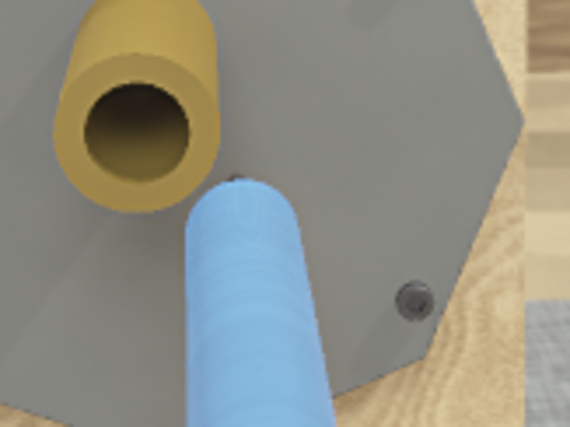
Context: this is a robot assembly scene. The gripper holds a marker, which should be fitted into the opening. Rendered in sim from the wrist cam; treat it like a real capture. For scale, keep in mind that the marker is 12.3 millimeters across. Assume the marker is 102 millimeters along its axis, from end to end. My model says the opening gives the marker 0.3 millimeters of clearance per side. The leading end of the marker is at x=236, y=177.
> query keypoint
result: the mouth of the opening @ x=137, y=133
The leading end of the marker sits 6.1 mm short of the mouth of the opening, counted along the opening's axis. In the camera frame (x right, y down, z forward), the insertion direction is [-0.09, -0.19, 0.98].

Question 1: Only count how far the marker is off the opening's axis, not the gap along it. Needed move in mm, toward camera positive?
4 mm
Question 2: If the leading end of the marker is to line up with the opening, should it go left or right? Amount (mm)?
left, 12 mm
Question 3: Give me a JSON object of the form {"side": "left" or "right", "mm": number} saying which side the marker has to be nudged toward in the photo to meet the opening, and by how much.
{"side": "left", "mm": 12}
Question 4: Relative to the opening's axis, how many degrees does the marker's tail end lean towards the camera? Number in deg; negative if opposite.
+1
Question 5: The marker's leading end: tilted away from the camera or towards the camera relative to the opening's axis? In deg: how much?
away, 1°
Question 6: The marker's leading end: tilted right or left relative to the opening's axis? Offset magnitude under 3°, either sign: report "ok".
ok
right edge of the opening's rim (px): x=189, y=134
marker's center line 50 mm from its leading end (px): x=252, y=339
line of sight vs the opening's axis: 17°
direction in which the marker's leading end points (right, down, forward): [-0.10, -0.18, 0.98]
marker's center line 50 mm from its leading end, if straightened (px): x=247, y=346
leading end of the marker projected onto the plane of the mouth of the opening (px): x=235, y=162
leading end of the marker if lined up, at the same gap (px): x=135, y=148
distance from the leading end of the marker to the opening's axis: 13 mm
